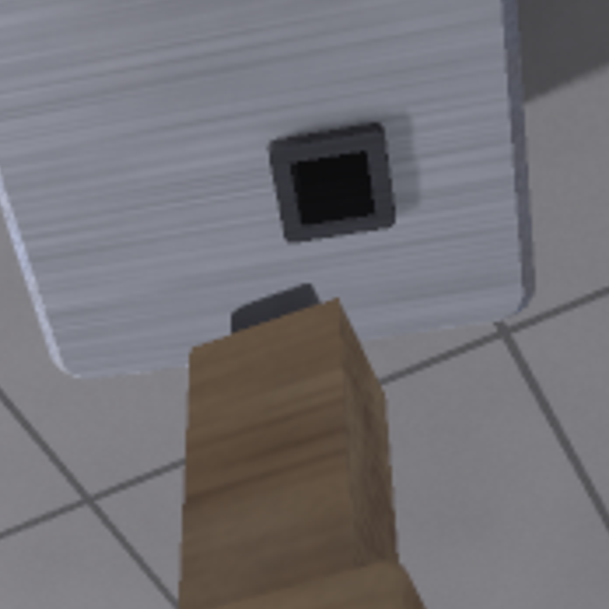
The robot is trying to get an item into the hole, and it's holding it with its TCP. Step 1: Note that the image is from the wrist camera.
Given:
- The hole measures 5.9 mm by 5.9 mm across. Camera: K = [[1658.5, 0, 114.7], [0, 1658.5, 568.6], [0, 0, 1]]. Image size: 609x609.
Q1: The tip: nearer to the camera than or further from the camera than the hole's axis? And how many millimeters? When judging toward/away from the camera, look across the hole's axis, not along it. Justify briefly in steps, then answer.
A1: Tip at [287, 316], hole at [333, 189]
Gap along the axis ≈ 21.3 mm
Pushed straight in, it lands at [284, 144]
Its miss has a component of 48.3 px nearer to the camera
Scale that way ≈ 11.26 px/mm
Offset = 48.3 / 11.26 = 4.3 mm
Answer: 4.3 mm nearer
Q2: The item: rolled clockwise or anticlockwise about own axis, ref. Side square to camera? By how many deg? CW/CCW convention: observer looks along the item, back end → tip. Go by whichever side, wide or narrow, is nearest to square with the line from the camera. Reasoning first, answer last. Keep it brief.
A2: Across its tip, its midline runs from [258, 327] to [317, 306]
Square to the camera, that would run from [255, 318] to [319, 315]
So it's rolled about 21° anticlockwise
Answer: 21 degrees anticlockwise
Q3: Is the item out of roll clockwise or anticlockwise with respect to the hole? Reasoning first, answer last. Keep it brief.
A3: Across its tip, its midline runs from [258, 327] to [317, 306]
Matched to the hole, that would run from [256, 321] to [319, 312]
So it's rolled about 13° anticlockwise
Answer: anticlockwise
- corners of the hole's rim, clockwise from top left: [289, 163], [366, 150], [375, 214], [301, 226]
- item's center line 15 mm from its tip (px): [290, 468]
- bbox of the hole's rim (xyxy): [289, 150, 375, 226]
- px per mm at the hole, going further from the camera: 11.0
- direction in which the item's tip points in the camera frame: [0.06, -0.72, 0.69]
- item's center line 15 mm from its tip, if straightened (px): [290, 468]
